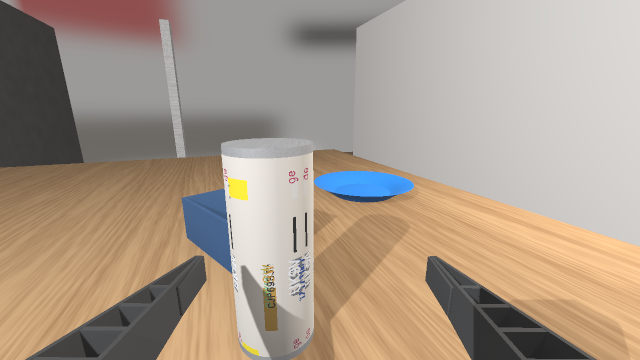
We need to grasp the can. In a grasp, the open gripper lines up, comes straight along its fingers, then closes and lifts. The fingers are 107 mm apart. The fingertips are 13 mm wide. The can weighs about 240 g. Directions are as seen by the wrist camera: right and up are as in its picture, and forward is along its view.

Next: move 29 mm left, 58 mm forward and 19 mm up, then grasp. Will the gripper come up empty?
No.

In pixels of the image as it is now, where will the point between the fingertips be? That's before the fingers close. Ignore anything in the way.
[276, 214]

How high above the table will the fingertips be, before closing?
82 mm

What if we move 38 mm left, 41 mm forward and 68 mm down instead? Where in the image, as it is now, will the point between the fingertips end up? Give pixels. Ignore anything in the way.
[257, 354]

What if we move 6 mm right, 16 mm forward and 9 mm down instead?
[326, 274]
